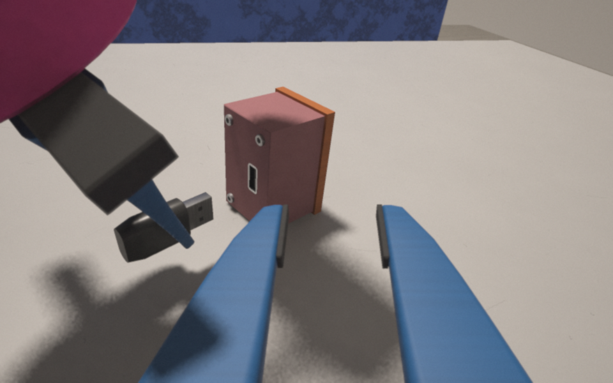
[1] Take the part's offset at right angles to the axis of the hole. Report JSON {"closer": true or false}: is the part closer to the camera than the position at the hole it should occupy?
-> {"closer": true}
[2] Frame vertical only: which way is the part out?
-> Toward the bottom
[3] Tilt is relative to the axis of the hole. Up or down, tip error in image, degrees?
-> Up 2°
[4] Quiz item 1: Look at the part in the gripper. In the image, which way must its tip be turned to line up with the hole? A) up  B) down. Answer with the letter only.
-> B
